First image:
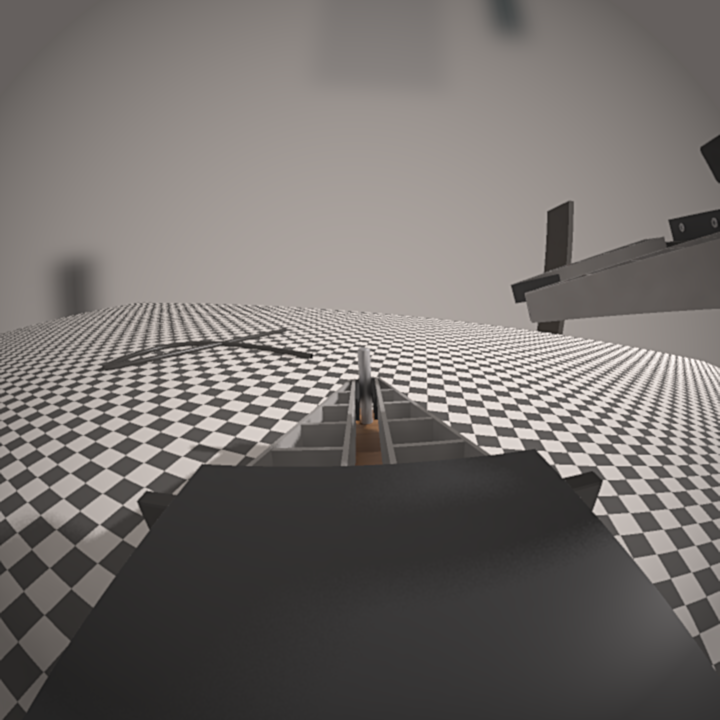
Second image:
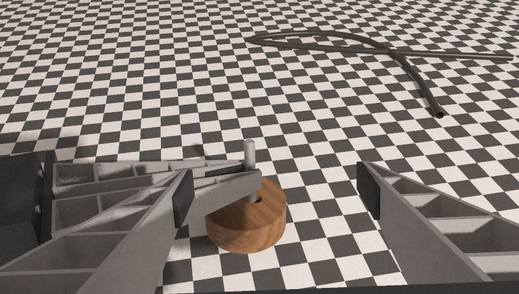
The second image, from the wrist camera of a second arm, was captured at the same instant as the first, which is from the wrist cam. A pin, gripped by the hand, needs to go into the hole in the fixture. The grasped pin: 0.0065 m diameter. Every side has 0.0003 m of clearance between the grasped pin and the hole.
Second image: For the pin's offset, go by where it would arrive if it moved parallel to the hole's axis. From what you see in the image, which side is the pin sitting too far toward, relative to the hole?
The left
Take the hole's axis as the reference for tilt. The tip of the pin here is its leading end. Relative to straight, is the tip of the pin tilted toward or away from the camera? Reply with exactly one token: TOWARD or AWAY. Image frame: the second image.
TOWARD
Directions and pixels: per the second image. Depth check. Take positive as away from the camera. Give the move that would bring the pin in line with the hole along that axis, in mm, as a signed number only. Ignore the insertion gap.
+3.4
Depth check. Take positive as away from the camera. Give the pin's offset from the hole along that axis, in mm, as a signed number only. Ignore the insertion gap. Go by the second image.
-3.4
